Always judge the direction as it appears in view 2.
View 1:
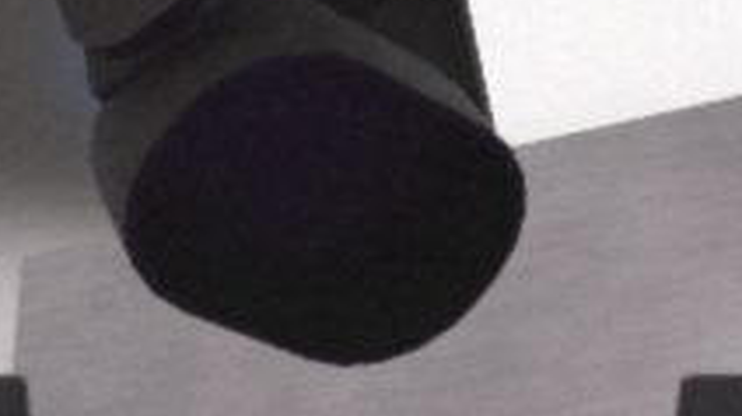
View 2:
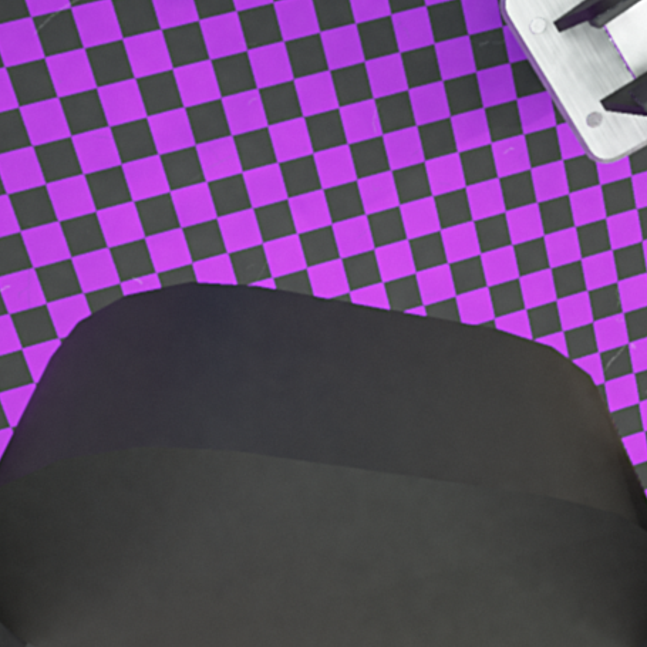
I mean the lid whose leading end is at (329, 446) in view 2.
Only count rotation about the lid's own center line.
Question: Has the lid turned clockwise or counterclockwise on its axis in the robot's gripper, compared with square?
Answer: clockwise

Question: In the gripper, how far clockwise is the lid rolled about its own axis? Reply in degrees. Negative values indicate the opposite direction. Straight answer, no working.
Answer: 12.9
